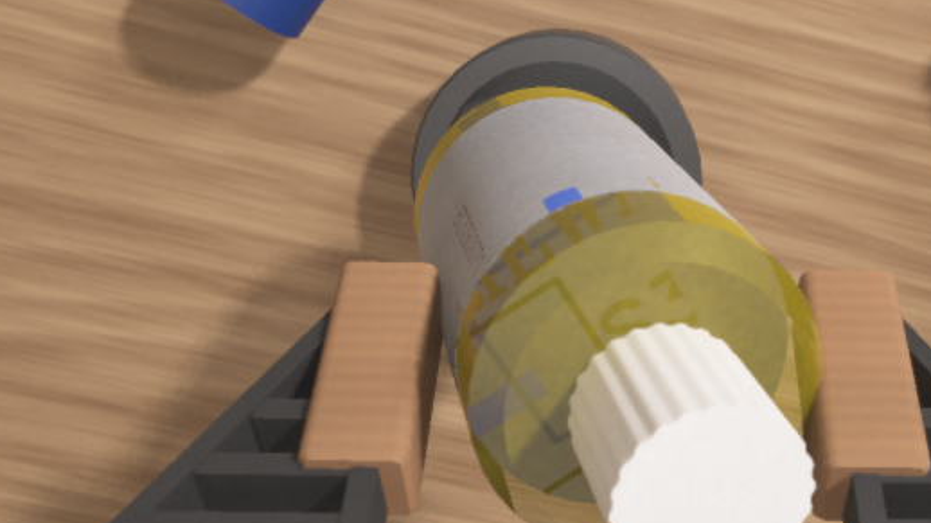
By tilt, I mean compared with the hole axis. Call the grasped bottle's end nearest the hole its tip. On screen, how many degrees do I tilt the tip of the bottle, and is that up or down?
7°, down
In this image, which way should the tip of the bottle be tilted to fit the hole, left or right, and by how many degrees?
Right, 14 degrees
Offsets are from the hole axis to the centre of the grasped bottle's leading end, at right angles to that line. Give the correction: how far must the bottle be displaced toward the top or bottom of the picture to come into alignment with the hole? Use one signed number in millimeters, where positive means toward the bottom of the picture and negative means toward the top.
+0.7 mm
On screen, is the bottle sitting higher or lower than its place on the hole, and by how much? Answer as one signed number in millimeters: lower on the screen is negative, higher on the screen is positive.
+0.7 mm
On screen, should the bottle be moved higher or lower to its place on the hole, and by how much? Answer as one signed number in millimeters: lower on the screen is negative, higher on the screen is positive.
-0.7 mm
